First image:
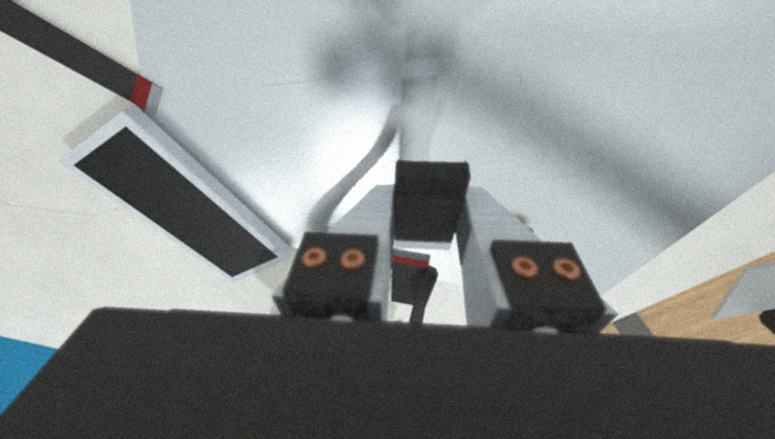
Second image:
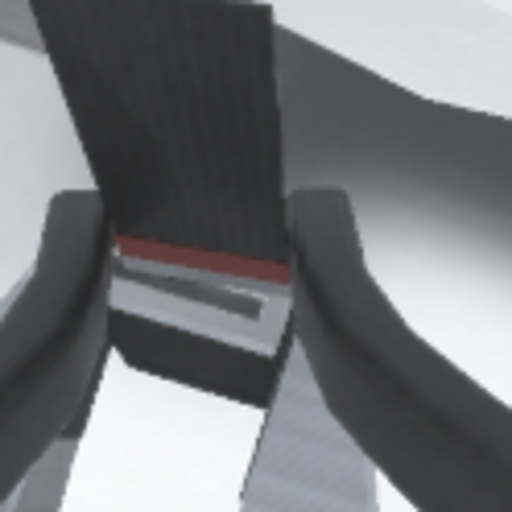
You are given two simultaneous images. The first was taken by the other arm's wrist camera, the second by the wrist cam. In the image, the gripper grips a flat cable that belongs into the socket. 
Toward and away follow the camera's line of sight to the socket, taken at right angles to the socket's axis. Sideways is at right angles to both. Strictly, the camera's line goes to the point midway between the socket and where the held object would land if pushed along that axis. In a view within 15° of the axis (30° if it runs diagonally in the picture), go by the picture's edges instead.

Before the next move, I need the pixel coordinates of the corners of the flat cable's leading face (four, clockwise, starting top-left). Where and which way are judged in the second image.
(127, 257), (292, 286), (289, 297), (125, 268)
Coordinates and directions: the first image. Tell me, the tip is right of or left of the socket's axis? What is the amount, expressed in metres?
0.0036 m left
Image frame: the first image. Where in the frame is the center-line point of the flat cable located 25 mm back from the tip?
(408, 278)
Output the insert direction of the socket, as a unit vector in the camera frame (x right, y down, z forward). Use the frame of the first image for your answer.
[-0.02, -0.59, -0.80]
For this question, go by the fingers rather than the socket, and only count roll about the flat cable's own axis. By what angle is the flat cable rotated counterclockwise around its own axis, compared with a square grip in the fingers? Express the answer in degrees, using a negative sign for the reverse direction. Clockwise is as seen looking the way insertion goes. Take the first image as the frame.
-12
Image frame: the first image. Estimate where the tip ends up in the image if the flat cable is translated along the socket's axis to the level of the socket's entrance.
(412, 242)
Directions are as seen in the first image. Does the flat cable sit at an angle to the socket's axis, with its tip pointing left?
no
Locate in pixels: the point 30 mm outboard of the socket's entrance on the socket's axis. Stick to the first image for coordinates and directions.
(417, 277)
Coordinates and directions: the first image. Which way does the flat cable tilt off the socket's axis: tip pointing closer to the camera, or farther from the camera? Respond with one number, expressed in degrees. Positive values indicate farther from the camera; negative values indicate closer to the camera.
-1
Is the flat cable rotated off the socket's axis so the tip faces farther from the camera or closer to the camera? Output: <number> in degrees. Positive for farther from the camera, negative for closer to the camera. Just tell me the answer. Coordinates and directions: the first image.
-1
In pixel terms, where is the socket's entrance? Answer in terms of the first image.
(422, 242)
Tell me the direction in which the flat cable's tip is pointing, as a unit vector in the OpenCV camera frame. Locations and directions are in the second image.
[0.06, 0.31, 0.95]
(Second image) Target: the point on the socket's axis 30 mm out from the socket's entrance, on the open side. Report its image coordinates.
(137, 184)
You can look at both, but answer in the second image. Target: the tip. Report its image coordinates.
(208, 277)
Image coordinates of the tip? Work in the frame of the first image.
(411, 252)
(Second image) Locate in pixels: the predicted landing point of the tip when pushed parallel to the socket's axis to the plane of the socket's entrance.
(215, 297)
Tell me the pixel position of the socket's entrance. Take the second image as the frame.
(180, 284)
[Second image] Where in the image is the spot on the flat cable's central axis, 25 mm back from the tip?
(187, 185)
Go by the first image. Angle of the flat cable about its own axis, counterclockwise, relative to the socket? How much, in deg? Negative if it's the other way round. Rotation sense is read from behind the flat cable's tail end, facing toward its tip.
+7
